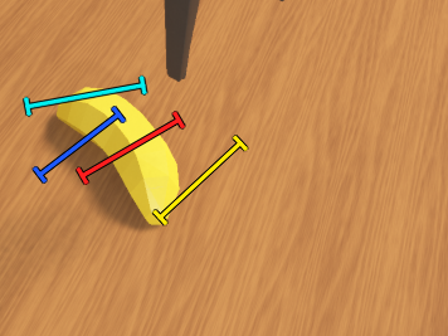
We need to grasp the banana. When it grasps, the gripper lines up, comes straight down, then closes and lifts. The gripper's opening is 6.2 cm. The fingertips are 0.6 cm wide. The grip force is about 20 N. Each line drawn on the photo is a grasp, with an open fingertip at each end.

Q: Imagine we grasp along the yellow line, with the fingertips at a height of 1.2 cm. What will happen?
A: The fingers miss it, and close on air.
